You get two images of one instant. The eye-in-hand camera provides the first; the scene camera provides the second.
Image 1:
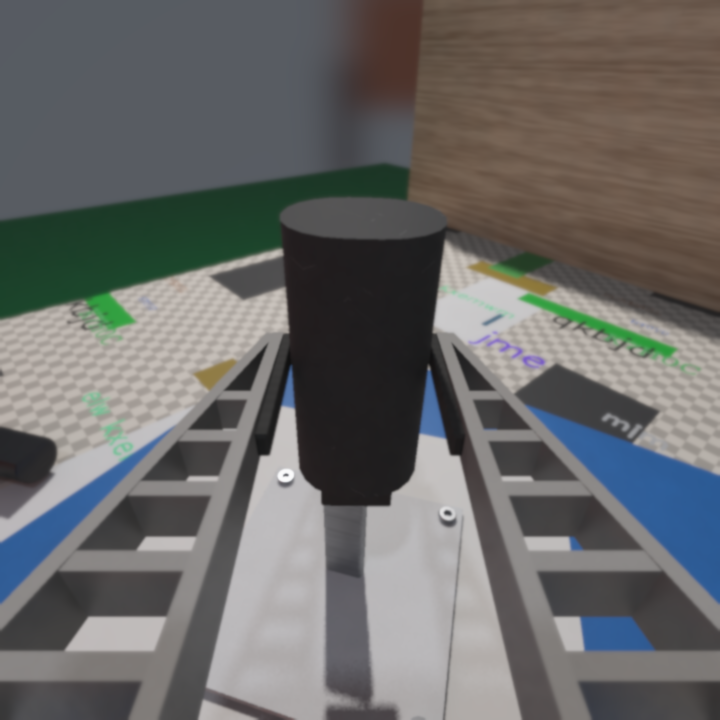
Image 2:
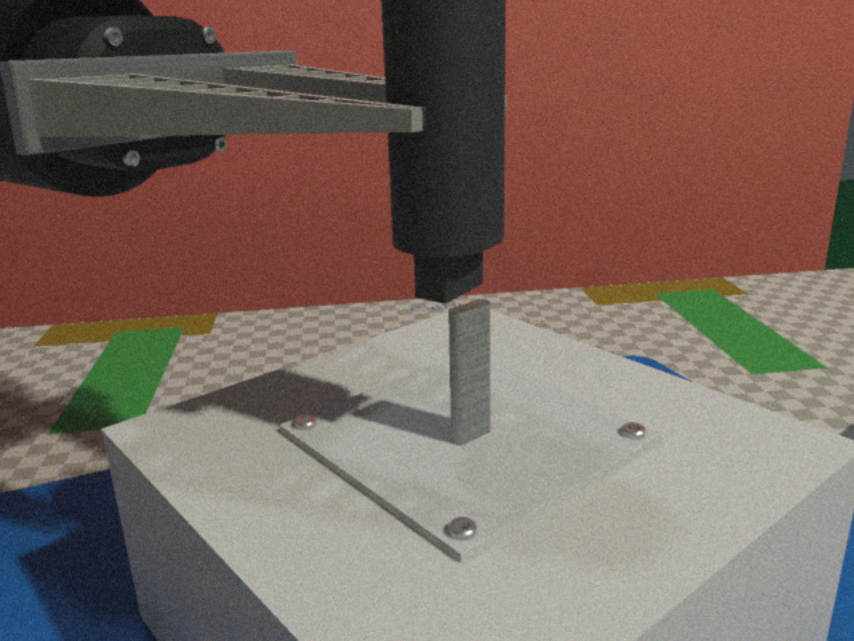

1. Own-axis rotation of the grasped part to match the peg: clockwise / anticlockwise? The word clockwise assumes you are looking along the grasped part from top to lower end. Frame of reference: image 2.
Clockwise

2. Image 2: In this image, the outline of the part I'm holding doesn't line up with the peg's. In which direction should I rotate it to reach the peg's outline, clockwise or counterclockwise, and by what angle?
Clockwise, 15°.

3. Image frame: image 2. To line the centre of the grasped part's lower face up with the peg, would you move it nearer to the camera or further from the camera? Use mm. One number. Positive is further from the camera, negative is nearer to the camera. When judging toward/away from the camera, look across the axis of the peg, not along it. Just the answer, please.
0.4

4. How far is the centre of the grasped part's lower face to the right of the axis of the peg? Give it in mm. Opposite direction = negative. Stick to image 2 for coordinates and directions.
-5.1

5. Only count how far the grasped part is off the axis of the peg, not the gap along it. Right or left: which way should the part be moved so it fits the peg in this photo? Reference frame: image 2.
right

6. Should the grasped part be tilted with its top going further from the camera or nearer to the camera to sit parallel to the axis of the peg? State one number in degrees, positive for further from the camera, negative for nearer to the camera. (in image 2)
0
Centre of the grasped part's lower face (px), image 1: (356, 492)
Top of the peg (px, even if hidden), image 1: (345, 490)
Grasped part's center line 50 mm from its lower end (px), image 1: (360, 333)
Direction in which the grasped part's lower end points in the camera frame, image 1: [-0.02, 0.83, 0.56]
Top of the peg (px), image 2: (469, 306)
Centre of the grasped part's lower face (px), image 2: (449, 290)
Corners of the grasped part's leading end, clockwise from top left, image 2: (414, 298), (453, 277), (484, 283), (446, 304)
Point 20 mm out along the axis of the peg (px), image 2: (469, 231)
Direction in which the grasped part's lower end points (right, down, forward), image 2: [0.03, 0.93, 0.37]
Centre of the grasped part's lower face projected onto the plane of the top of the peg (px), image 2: (450, 306)
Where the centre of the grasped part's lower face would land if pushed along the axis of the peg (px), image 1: (355, 502)
